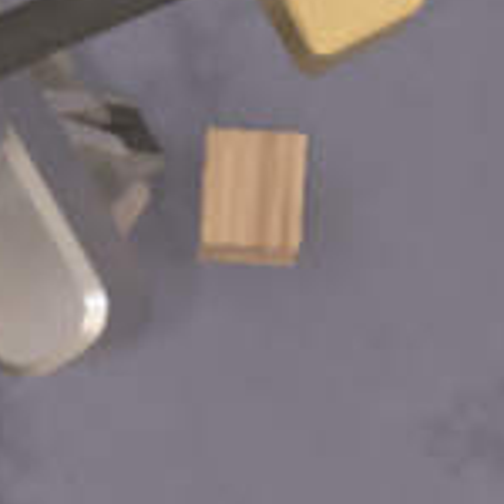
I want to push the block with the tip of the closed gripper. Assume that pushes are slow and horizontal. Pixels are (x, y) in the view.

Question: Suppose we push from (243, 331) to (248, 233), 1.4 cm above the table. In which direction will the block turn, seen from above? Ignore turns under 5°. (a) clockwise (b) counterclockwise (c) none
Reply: c
